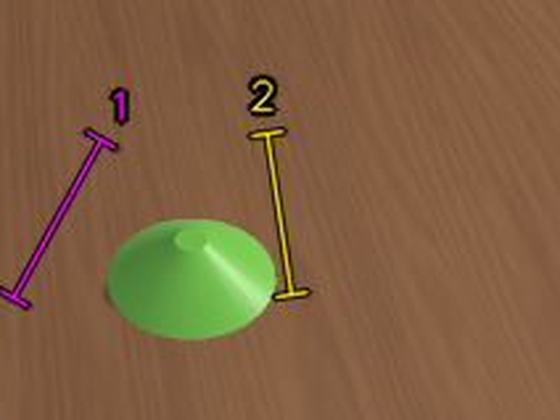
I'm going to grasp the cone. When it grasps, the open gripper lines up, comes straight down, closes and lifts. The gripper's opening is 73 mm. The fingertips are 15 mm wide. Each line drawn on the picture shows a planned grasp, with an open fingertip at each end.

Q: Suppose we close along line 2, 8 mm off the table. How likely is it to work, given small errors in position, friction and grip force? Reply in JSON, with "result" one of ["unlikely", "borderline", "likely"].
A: {"result": "unlikely"}
